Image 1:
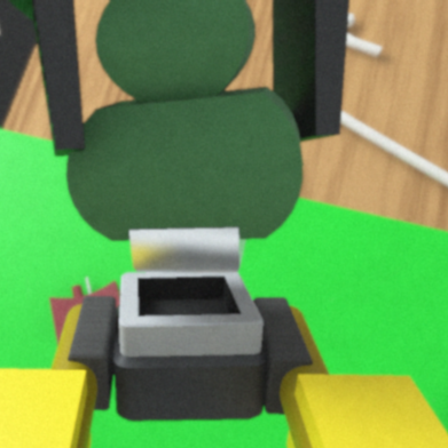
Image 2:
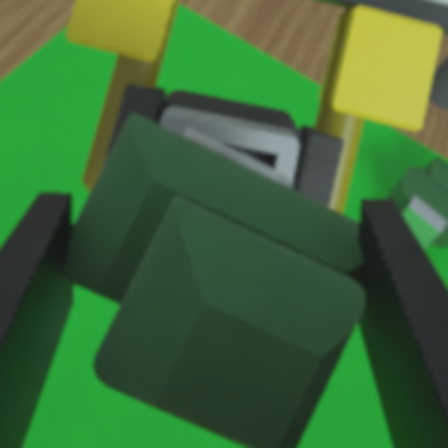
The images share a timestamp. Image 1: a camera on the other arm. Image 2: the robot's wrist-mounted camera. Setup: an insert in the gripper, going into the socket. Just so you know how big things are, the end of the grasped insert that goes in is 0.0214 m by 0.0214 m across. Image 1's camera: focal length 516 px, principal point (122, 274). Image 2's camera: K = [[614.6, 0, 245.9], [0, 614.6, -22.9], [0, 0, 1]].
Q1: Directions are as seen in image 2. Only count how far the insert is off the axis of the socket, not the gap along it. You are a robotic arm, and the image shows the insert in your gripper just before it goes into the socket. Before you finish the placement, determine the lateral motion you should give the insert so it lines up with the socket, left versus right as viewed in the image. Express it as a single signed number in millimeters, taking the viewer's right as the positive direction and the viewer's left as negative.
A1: +1 mm

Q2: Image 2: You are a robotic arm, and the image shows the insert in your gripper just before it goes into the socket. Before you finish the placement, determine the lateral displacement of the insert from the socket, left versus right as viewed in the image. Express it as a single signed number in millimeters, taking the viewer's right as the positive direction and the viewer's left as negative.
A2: -1 mm

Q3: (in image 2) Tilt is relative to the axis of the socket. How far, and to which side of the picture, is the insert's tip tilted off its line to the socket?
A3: 5° to the left

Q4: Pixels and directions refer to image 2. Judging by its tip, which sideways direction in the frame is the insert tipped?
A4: Left

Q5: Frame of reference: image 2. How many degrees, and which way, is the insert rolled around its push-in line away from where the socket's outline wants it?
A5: 15° clockwise.

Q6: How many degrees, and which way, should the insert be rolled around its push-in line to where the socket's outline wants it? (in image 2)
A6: 15° counterclockwise.

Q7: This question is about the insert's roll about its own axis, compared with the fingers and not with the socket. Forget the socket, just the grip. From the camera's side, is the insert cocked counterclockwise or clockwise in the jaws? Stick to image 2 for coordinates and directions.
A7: clockwise

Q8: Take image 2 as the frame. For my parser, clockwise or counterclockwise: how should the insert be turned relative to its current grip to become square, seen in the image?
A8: counterclockwise

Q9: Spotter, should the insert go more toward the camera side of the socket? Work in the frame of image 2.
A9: No
